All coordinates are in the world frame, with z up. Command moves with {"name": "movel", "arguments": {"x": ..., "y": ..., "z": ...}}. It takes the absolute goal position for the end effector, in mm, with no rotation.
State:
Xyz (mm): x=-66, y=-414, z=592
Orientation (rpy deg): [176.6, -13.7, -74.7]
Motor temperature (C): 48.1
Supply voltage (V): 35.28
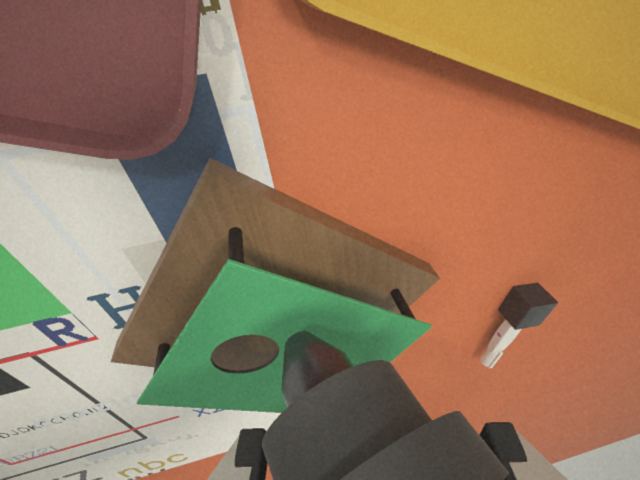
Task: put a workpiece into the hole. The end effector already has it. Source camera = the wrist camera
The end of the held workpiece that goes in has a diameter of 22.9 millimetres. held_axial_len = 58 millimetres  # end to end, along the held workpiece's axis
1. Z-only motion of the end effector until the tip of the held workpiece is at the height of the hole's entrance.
{"name": "movel", "arguments": {"x": -66, "y": -414, "z": 582}}
